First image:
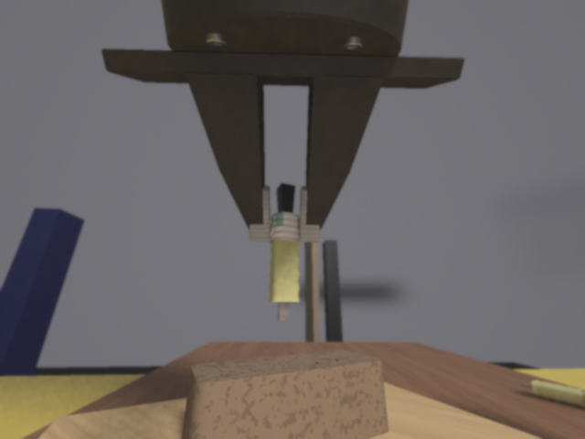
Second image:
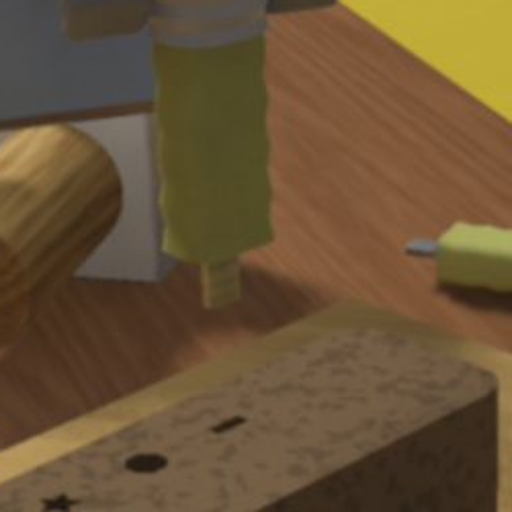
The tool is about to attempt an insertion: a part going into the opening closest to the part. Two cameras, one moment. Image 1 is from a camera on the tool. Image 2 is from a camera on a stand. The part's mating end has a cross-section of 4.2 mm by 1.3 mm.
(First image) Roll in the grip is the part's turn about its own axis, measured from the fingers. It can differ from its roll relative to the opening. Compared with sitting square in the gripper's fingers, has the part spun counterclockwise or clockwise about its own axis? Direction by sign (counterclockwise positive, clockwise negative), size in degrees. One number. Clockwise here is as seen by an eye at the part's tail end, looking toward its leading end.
21
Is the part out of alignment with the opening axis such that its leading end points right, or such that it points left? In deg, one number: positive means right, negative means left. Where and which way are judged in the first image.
0
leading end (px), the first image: (283, 321)
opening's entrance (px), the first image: (283, 366)
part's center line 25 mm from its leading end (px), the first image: (284, 256)
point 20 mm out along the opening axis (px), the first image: (284, 307)
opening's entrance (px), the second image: (228, 424)
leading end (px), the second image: (222, 302)
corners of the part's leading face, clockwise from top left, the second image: (203, 306), (233, 295), (240, 299), (211, 310)
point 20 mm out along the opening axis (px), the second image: (218, 261)
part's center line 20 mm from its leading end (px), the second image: (213, 130)
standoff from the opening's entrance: 15 mm
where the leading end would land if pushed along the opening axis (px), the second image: (229, 424)
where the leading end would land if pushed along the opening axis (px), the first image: (282, 366)
